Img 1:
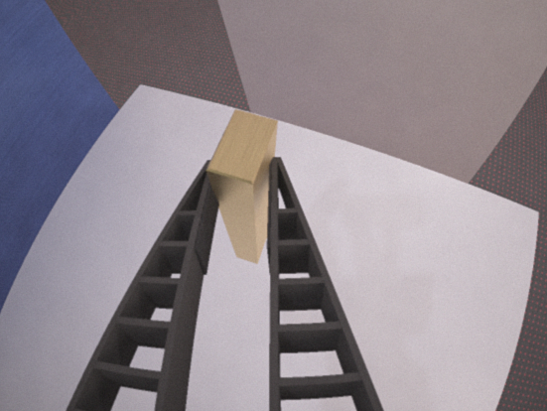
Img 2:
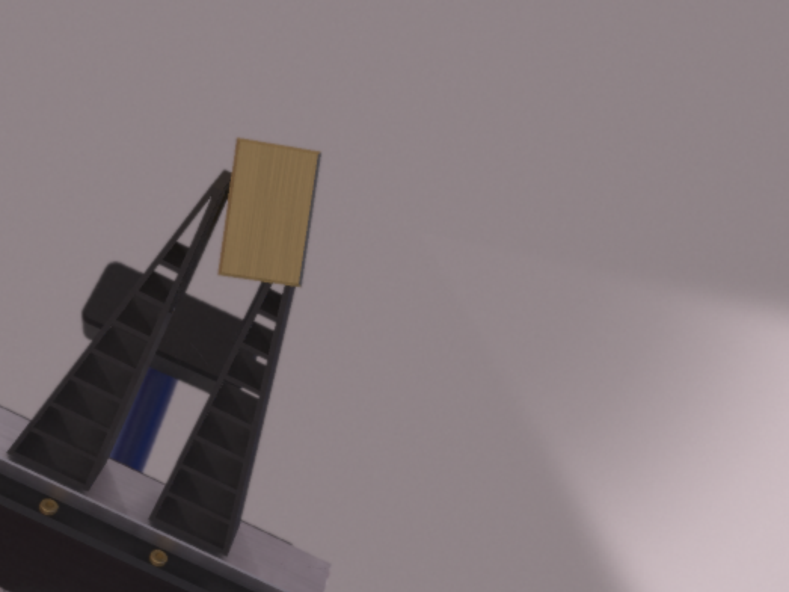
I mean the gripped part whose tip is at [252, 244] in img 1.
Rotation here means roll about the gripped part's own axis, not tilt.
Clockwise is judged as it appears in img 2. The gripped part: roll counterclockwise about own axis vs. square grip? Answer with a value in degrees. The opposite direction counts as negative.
18

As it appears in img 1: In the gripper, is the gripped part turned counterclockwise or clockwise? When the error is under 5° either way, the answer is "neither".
clockwise

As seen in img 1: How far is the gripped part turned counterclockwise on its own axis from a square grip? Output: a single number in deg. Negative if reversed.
-18

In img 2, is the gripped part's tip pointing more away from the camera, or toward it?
toward

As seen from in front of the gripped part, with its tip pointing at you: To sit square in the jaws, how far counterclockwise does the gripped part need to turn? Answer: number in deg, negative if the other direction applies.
-18
